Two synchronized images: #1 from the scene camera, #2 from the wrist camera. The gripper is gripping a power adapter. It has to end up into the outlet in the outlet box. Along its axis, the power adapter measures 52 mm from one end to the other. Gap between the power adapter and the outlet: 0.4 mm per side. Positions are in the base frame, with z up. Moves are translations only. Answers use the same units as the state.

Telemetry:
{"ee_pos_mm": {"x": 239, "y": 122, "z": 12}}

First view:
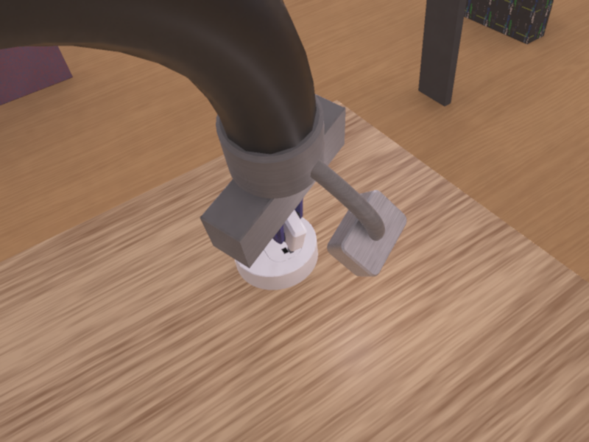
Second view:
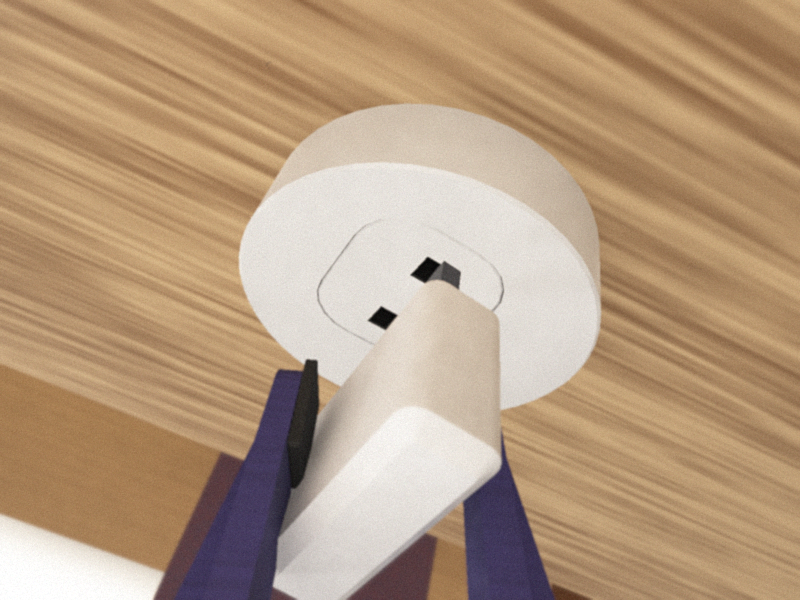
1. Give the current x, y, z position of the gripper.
{"x": 239, "y": 122, "z": 12}

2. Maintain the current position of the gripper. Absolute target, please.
{"x": 239, "y": 122, "z": 12}
